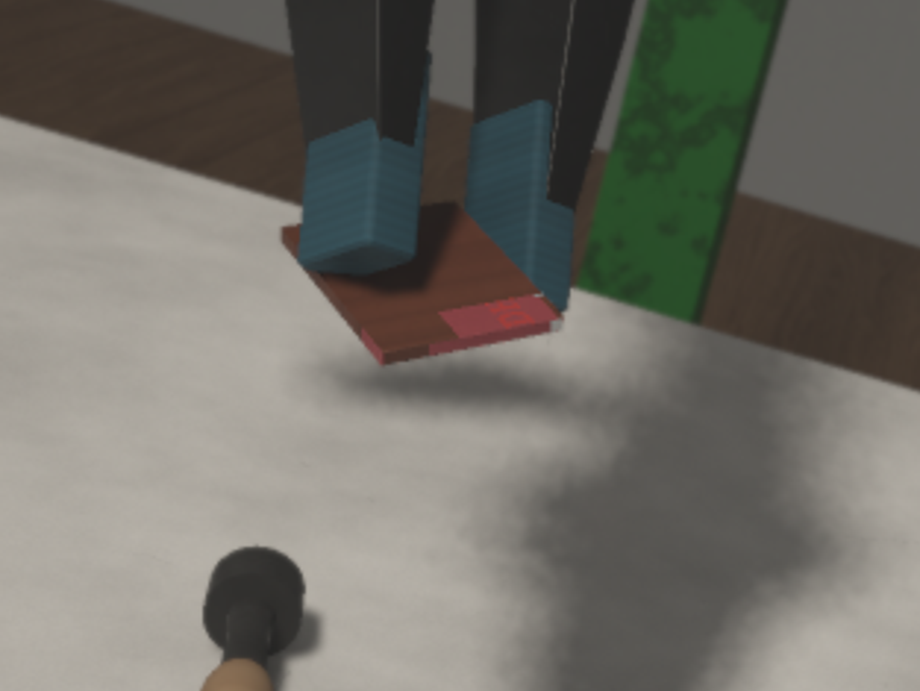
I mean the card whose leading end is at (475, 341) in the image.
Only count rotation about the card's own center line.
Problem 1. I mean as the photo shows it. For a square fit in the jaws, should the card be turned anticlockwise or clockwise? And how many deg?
Clockwise, 28.1°
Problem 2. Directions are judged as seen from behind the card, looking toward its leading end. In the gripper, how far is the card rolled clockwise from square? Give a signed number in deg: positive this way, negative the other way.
28.1
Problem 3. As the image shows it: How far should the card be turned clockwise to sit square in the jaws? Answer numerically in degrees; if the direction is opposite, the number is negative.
28.1
